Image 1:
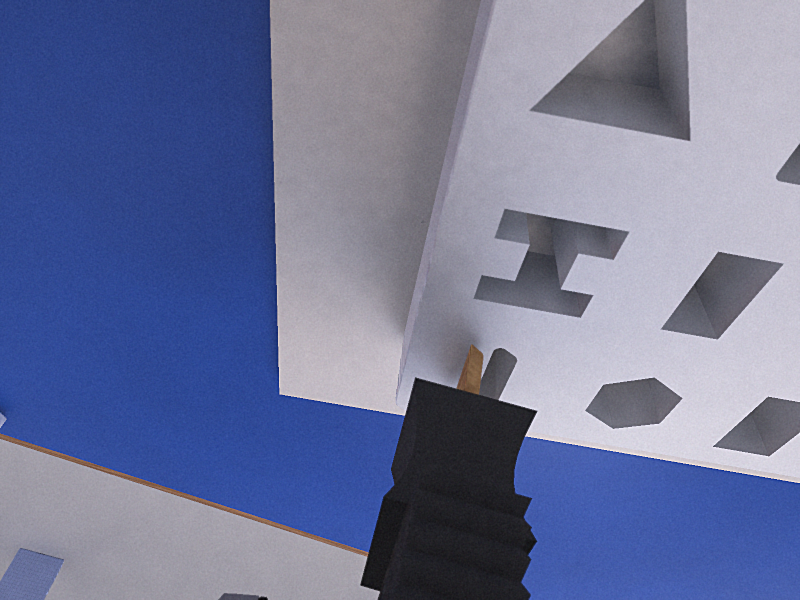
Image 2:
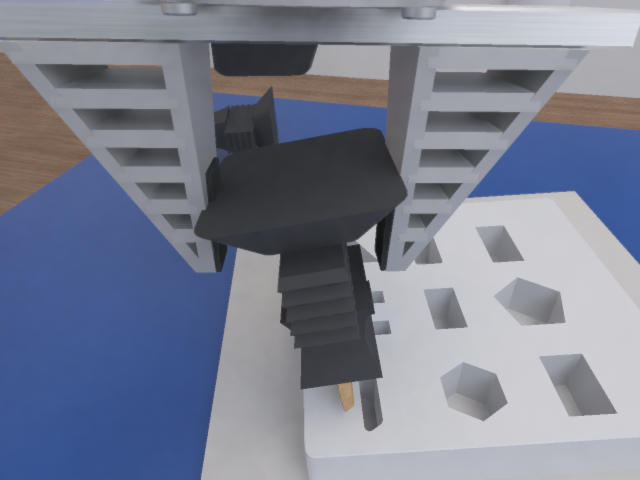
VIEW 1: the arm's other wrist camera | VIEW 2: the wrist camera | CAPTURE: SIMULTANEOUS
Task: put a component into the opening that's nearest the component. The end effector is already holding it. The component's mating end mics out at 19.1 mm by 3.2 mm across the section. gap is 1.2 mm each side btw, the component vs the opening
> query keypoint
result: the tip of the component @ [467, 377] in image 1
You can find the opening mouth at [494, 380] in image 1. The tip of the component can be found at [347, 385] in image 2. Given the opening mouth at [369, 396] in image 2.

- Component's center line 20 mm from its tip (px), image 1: [455, 453]
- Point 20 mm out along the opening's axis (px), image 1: [496, 464]
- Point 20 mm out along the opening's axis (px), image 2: [371, 355]
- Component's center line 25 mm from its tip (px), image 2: [333, 325]
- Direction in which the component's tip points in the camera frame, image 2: [0.18, 0.83, 0.53]
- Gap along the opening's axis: 2.4 mm
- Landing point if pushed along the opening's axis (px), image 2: [347, 390]
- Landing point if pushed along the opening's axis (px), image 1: [467, 368]
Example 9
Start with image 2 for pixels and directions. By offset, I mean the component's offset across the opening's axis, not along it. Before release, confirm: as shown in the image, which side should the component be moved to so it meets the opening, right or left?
Right
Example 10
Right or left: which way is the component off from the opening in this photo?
It's off to the left.
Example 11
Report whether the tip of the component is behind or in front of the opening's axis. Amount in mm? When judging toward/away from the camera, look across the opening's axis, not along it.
1.9 mm behind
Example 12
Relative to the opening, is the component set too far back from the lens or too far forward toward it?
Too far back from the lens, 1.9 mm.
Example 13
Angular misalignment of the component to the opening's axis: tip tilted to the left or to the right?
Right
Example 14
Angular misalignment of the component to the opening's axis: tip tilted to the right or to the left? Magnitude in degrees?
8 deg right
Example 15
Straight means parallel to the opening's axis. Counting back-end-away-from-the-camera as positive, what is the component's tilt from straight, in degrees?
6 degrees
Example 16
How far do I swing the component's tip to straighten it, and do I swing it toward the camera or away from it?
6°, away from the camera
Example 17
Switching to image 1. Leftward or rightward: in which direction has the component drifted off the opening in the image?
Leftward
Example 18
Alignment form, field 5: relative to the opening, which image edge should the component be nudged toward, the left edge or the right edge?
Right edge
